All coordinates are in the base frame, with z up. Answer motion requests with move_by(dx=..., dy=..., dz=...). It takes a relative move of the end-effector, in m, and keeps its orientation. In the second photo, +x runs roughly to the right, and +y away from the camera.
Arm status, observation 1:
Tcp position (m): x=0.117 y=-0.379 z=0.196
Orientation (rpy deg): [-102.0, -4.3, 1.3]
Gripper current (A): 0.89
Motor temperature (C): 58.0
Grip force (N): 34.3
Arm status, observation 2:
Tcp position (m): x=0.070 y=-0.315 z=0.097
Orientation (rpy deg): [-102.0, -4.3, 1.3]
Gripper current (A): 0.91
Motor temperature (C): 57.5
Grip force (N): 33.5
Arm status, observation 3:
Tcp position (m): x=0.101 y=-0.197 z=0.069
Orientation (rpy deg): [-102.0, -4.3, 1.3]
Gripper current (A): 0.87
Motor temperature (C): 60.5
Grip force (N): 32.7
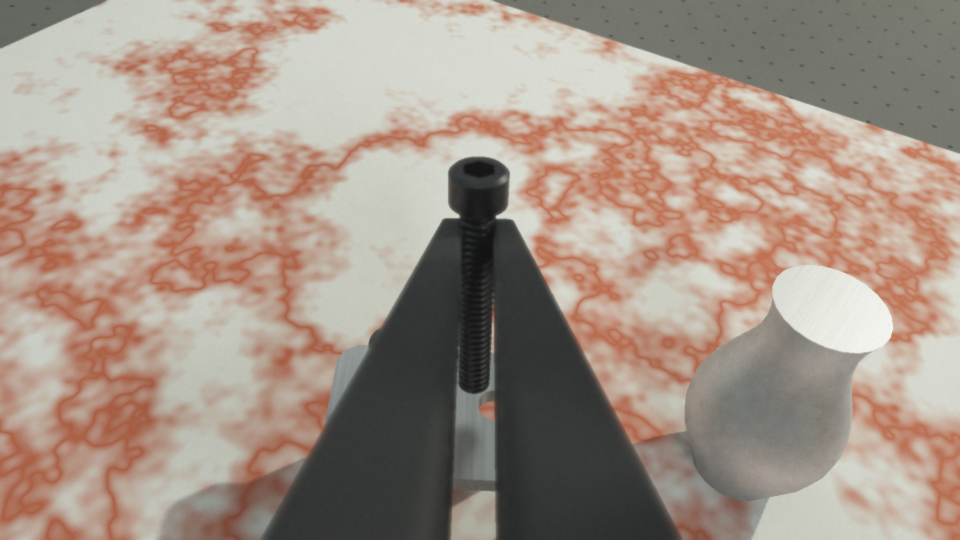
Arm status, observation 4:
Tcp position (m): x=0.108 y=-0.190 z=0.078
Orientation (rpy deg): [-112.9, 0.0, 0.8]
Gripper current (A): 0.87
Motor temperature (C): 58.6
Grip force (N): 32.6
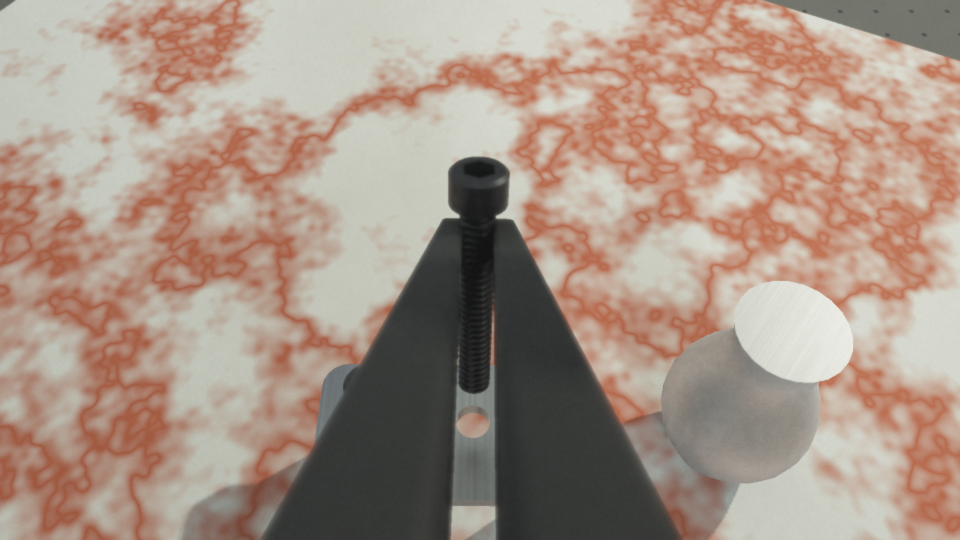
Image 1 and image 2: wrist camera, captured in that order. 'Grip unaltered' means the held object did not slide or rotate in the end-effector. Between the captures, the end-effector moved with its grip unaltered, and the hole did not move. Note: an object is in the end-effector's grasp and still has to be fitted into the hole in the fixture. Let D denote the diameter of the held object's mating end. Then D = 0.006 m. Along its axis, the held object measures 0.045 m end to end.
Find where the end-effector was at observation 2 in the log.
x=0.070 y=-0.315 z=0.097
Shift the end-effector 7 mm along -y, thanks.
move_by(dx=0.000, dy=-0.007, dz=0.000)
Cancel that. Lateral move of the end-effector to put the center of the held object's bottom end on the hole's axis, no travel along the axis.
move_by(dx=0.000, dy=0.001, dz=0.000)
